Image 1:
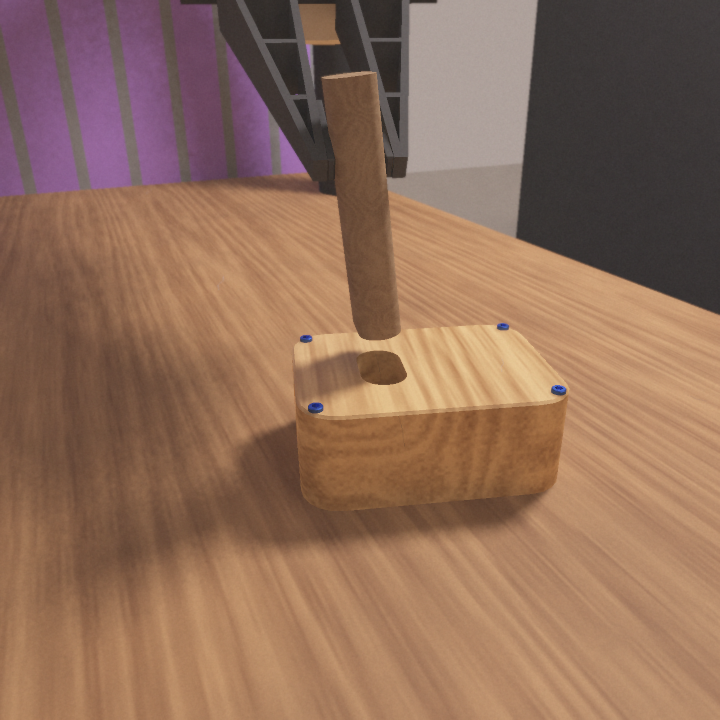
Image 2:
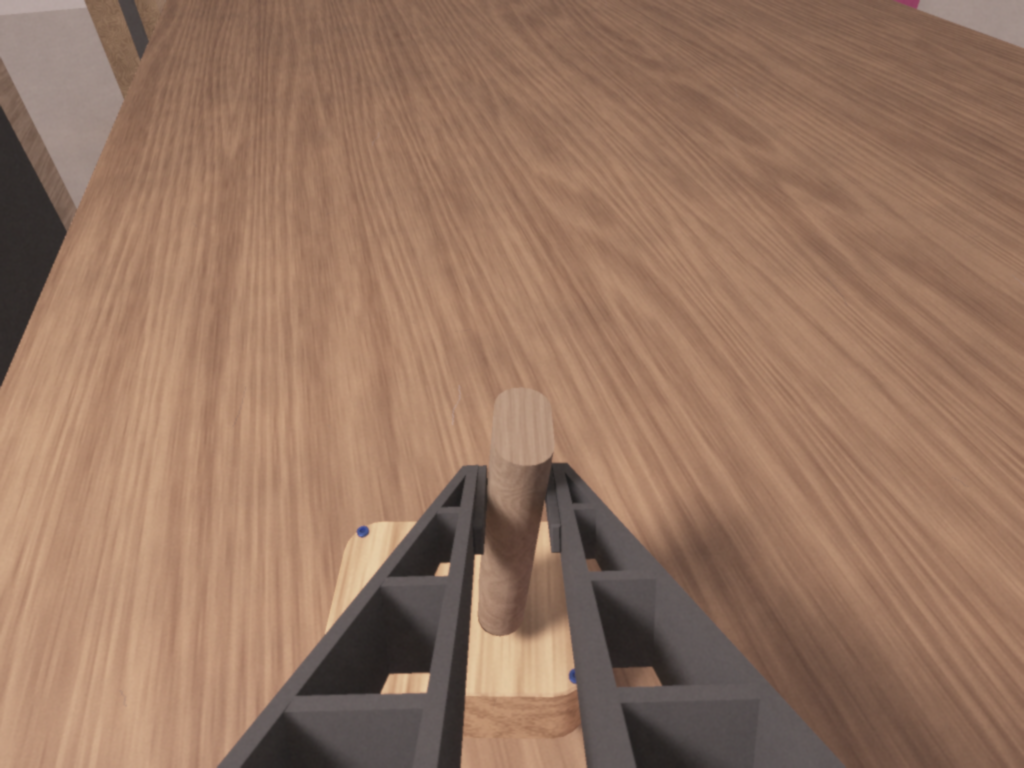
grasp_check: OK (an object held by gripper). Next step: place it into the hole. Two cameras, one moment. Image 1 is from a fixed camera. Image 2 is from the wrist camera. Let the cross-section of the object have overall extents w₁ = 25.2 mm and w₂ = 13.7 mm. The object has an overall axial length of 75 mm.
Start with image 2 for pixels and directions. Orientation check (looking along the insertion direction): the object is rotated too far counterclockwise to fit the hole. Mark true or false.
True

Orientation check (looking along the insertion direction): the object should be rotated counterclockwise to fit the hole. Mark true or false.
False

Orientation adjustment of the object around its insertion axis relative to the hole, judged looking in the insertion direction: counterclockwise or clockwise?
clockwise

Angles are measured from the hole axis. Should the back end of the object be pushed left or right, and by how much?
Left, 6°

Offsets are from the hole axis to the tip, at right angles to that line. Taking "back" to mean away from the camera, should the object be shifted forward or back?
back

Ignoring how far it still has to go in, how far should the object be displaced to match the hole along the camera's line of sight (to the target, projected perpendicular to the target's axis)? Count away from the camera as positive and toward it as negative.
+6.6 mm
